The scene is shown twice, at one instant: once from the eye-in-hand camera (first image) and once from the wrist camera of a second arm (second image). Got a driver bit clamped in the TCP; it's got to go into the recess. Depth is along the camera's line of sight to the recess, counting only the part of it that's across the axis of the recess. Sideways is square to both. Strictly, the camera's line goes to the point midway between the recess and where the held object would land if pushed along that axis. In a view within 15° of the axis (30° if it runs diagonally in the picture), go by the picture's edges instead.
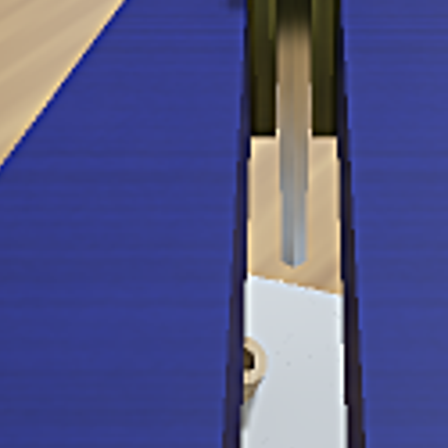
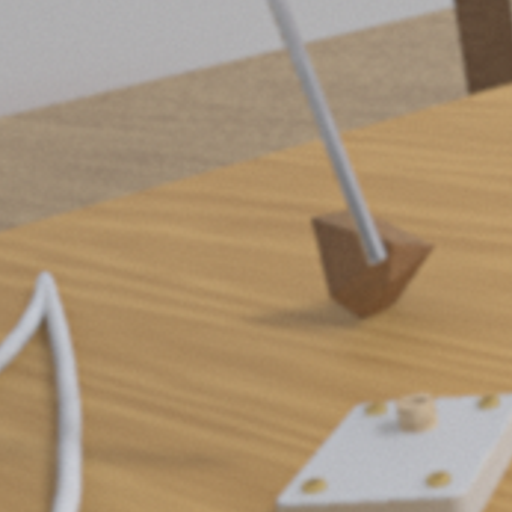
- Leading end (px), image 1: [293, 255]
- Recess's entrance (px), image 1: [240, 358]
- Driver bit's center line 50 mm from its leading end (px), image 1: [293, 57]
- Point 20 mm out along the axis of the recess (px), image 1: [283, 266]
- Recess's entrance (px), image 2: [414, 401]
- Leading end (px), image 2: [378, 261]
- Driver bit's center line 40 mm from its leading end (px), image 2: [290, 36]
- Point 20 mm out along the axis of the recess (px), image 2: [395, 290]
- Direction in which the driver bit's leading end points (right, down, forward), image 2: [0.35, 0.93, 0.07]
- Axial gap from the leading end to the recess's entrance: 25.2 mm
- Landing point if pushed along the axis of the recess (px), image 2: [403, 401]
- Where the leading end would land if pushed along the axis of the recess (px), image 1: [238, 373]
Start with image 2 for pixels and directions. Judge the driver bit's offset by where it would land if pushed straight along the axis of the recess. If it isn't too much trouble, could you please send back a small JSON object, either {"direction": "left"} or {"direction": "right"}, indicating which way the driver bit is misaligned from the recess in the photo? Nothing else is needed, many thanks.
{"direction": "left"}
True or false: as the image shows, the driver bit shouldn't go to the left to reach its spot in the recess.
True
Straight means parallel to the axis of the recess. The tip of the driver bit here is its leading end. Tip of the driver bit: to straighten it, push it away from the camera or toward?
Away
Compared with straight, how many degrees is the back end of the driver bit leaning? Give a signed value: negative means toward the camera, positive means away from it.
+18.6°
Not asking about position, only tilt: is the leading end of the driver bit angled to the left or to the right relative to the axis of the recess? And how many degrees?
Right, 11.0°
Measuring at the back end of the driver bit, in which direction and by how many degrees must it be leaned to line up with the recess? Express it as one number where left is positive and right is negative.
-11.0°
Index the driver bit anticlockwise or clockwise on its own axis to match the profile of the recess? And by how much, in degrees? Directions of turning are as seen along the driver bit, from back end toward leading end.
Can't tell exactly from this view: probably between 37.0° clockwise and 2.0° clockwise. A closer look or another angle would help.
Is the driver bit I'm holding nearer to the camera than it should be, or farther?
It's farther than it should be.
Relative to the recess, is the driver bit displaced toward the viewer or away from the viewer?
Away from the viewer
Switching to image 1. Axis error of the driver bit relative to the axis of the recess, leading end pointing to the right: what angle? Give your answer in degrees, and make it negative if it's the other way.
8.4
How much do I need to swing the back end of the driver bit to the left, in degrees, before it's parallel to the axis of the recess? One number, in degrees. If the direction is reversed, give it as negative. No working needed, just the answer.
-8.4
